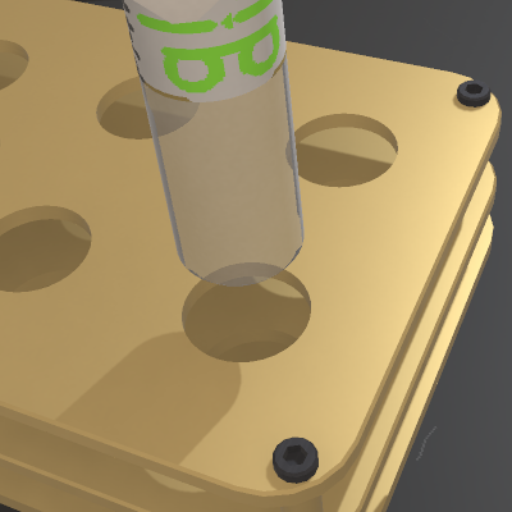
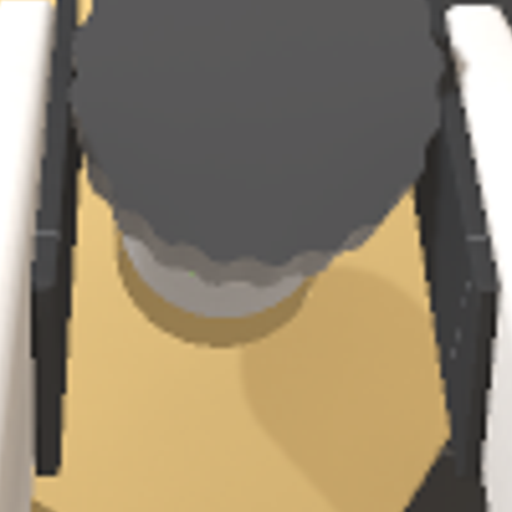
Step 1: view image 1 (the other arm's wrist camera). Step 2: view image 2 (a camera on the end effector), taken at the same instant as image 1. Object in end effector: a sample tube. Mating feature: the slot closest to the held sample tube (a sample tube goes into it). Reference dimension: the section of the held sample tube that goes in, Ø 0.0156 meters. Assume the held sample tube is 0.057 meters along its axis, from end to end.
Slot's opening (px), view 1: (246, 310)
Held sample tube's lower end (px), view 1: (240, 242)
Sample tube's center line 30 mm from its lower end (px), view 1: (209, 41)
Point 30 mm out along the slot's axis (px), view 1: (218, 132)
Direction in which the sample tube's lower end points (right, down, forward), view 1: [0.09, 0.74, 0.67]
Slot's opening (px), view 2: (219, 243)
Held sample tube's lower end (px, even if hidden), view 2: (223, 216)
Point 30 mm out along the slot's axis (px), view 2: (229, 192)
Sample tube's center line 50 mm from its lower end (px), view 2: (251, 103)
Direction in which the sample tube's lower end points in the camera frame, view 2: [-0.04, 0.13, 0.99]
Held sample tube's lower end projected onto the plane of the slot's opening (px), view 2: (219, 235)
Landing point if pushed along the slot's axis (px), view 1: (251, 309)
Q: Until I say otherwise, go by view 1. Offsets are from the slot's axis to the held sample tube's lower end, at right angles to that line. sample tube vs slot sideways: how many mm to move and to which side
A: 0.6 mm, left
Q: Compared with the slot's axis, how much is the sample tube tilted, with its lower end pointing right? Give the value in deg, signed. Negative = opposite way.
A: 0
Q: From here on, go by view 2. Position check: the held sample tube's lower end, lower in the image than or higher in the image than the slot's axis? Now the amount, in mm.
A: Higher, 0.6 mm
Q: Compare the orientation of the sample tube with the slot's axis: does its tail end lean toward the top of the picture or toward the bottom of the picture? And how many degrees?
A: 0°
